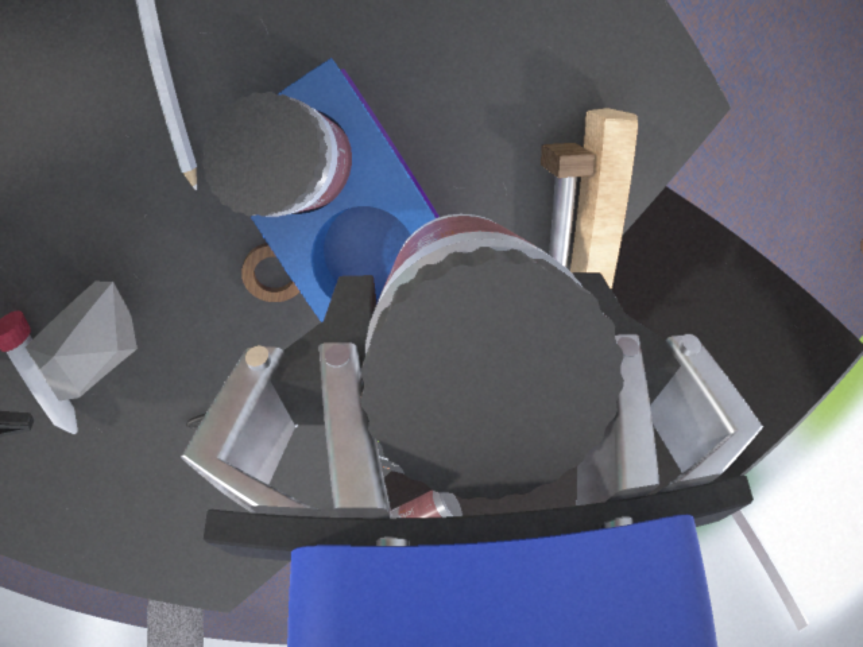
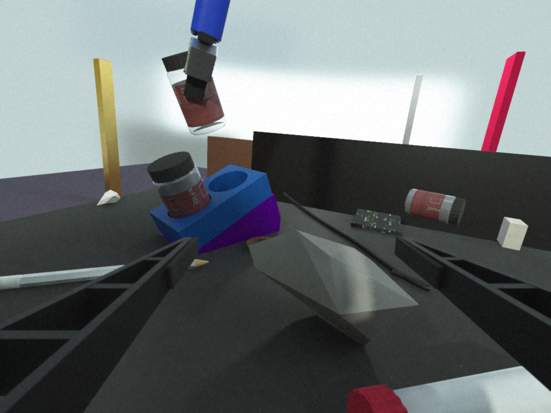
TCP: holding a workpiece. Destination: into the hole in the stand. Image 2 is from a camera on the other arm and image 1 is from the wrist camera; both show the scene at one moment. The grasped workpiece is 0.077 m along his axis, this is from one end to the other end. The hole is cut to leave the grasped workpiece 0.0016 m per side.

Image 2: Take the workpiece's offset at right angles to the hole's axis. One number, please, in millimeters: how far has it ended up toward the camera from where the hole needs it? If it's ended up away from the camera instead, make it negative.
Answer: -37 mm
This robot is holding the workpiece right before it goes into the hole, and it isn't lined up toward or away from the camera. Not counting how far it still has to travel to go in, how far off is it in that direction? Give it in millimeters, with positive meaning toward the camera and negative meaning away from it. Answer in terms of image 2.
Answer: -37 mm
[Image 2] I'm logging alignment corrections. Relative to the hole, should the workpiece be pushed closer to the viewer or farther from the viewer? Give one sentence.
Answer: It should be pushed closer to the viewer.
